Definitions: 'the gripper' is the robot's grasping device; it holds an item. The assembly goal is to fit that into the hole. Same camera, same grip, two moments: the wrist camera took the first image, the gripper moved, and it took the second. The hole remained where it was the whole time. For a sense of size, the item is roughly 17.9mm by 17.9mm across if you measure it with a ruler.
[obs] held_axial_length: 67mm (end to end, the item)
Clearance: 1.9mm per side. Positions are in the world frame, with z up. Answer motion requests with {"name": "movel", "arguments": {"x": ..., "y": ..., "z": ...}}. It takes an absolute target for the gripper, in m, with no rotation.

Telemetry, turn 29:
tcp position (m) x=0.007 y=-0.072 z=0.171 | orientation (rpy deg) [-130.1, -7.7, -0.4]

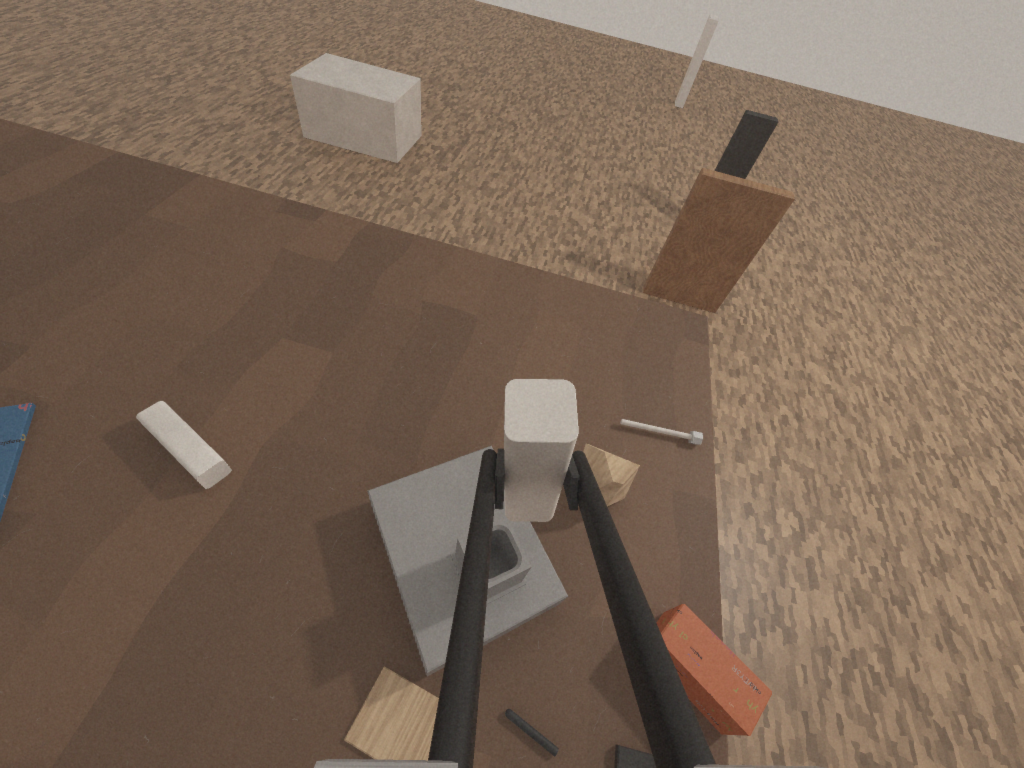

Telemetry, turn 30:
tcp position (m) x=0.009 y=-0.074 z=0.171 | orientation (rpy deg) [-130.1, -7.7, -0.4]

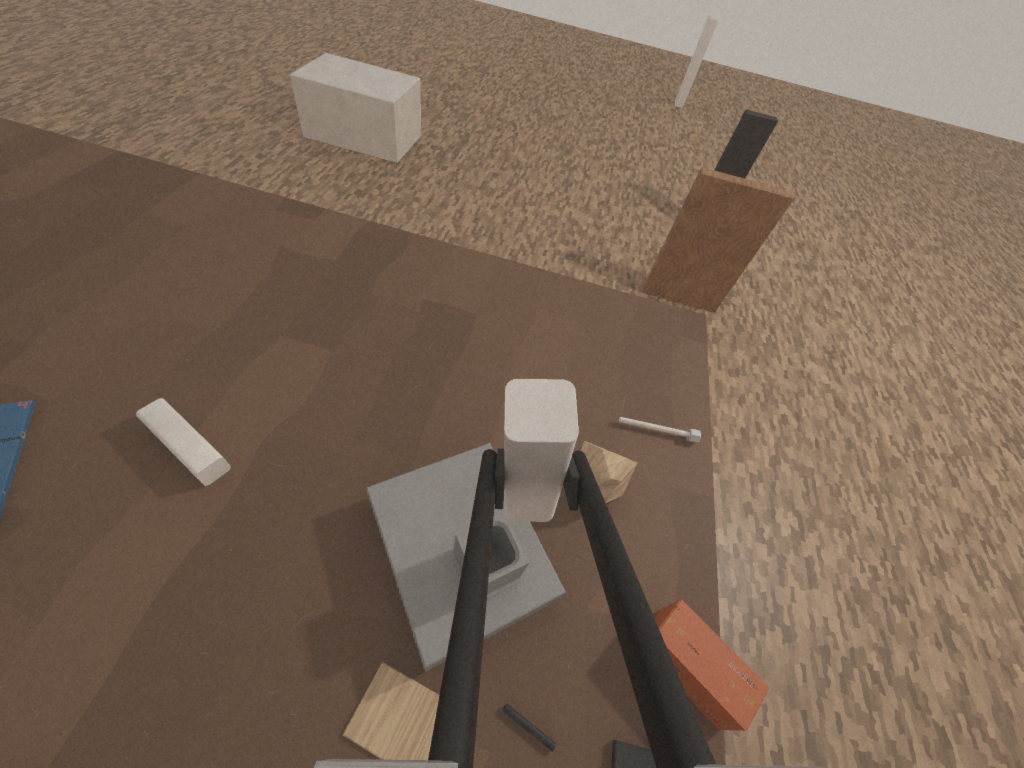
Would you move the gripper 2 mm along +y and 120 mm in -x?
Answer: {"name": "movel", "arguments": {"x": -0.111, "y": -0.072, "z": 0.171}}
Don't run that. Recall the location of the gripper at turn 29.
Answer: x=0.007 y=-0.072 z=0.171
